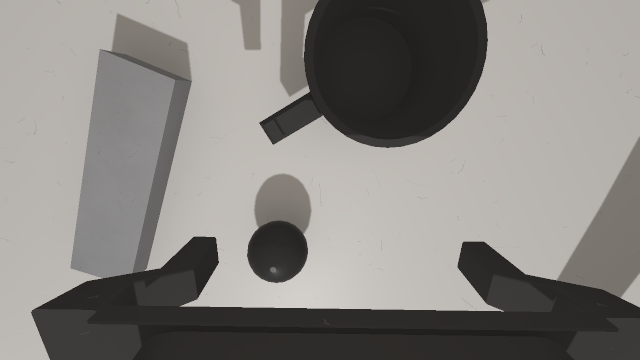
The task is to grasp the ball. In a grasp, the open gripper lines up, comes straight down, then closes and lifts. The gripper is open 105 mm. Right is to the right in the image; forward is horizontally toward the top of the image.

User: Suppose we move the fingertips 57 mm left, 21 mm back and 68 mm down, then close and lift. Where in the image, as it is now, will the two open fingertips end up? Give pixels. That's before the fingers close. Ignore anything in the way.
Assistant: [175, 222] and [325, 224]

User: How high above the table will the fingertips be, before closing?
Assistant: 24 mm

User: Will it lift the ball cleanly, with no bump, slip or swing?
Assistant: No.

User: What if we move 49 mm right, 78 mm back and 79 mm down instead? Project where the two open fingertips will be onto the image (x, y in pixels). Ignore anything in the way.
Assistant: [325, 278] and [454, 280]

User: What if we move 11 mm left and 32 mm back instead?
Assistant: [201, 310] and [424, 314]

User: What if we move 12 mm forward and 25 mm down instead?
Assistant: [232, 202] and [438, 206]

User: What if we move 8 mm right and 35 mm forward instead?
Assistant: [226, 174] and [493, 179]

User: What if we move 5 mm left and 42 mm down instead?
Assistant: [234, 209] and [414, 213]

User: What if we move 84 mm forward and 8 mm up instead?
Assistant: [174, 26] and [518, 35]

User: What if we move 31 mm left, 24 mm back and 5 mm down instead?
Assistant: [163, 288] and [382, 291]

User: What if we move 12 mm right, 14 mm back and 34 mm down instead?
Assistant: [264, 238] and [447, 241]
